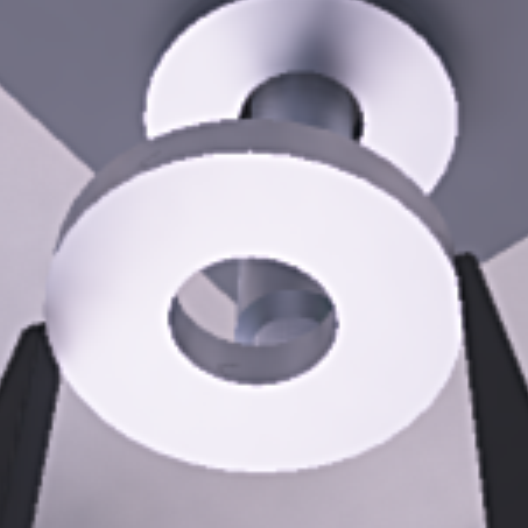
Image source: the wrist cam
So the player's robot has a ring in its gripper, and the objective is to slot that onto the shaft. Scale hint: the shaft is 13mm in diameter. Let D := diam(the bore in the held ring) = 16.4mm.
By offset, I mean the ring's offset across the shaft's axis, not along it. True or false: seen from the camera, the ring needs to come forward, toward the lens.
False
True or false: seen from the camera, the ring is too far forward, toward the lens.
True
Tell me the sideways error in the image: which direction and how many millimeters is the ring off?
Left, 4.2 mm
